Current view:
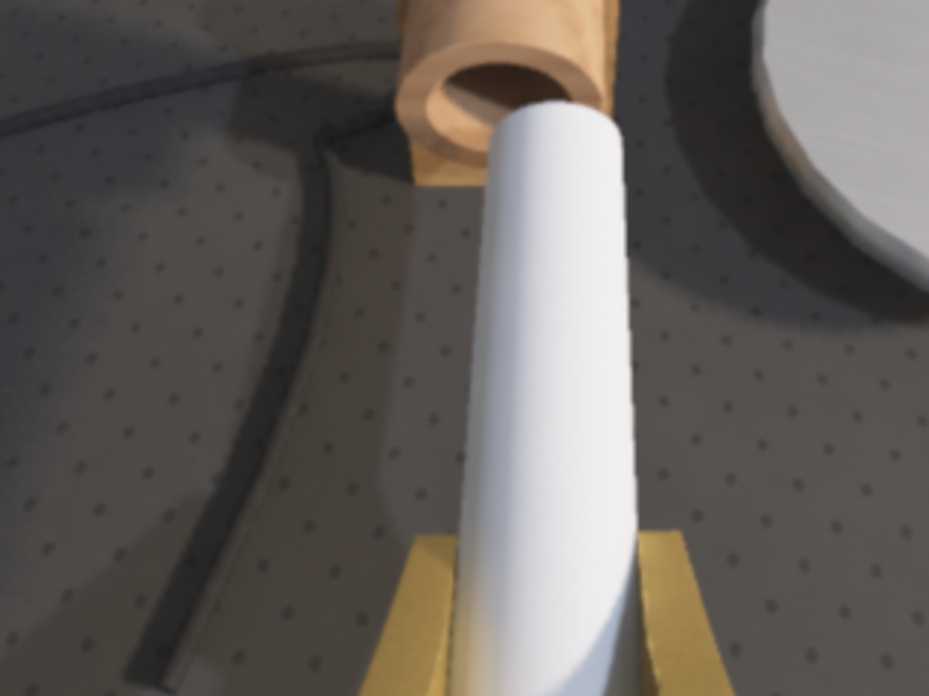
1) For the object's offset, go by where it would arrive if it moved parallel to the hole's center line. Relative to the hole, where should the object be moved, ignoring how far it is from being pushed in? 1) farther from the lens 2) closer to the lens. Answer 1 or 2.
1

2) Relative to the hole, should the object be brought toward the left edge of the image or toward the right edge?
It should be brought toward the left edge.
